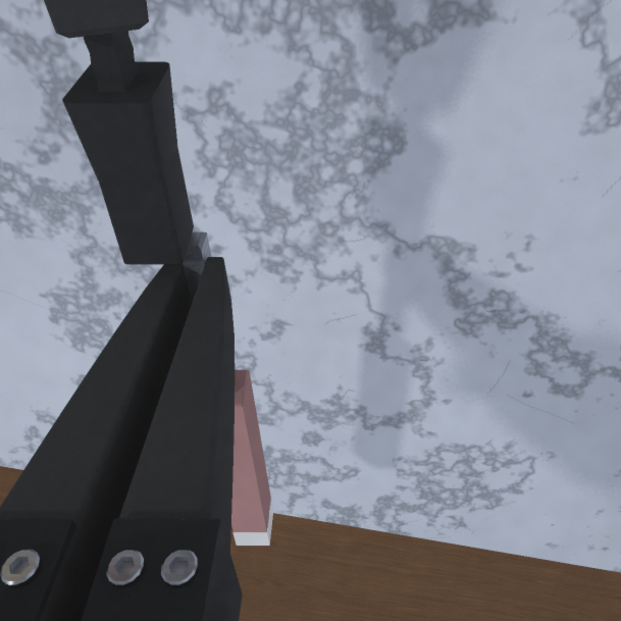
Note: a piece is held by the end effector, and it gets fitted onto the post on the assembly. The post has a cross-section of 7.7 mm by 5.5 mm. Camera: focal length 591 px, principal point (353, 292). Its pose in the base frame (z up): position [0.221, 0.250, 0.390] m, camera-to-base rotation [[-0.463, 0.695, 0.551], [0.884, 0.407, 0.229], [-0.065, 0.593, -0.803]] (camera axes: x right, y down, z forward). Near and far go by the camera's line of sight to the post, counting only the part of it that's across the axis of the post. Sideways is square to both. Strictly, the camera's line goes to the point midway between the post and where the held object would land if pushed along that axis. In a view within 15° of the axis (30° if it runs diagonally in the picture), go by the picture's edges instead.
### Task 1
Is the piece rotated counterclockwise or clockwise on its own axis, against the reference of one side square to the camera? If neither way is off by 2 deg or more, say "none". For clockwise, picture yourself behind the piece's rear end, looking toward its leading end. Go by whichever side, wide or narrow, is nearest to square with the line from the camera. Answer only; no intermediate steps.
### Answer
clockwise
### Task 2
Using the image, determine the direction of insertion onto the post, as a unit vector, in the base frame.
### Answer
[0.89, 0.46, -0.07]
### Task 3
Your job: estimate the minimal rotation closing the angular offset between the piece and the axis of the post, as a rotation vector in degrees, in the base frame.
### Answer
[1, -1, 1]
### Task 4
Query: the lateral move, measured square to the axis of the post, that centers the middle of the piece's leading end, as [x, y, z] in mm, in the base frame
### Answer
[-3.5, 6.1, -4.3]
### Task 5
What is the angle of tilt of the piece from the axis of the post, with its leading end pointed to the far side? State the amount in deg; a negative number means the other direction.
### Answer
1.3
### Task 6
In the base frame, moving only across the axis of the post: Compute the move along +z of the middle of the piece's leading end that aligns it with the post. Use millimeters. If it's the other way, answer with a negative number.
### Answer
-4.3
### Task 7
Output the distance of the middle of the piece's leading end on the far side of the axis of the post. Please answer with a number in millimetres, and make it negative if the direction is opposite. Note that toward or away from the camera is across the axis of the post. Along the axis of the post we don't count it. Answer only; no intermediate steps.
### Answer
-1.1
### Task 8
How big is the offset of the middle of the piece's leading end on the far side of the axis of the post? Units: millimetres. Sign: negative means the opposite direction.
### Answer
-1.1
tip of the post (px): (192, 238)
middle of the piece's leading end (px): (160, 244)
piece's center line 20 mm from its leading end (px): (142, 175)
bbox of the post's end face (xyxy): [182, 231, 202, 245]
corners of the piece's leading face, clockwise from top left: (139, 225), (194, 225), (182, 265), (123, 265)
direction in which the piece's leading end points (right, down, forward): [-0.02, 0.75, 0.67]
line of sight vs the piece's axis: 54.6 deg
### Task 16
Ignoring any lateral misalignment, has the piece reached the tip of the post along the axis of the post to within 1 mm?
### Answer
yes
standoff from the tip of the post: 0.8 mm
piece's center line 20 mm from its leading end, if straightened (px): (141, 174)
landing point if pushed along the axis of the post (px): (161, 247)
